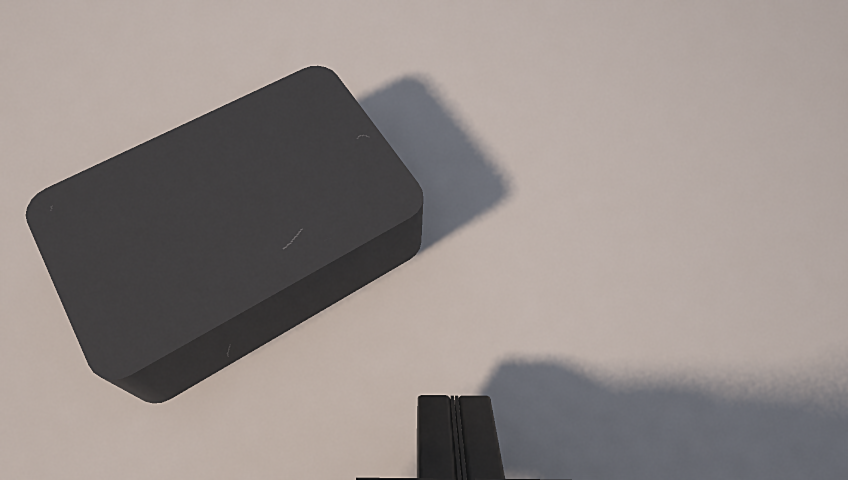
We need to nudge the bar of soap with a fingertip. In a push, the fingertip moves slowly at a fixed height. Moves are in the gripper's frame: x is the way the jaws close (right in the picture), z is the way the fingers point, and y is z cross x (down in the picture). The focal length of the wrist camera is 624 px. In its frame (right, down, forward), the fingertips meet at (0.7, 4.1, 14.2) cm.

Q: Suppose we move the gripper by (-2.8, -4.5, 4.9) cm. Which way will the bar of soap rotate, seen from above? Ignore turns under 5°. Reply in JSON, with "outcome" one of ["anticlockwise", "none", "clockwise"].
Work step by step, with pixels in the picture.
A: The push goes from (453, 420) to (346, 168).
In the picture, it goes mostly up.
The center of mass is at (240, 226). Projected to the push's height, it's at (237, 221).
The push's line passes right of the center of mass.
Pushing up, right of the center of mass, turns it counterclockwise.
Answer: {"outcome": "anticlockwise"}
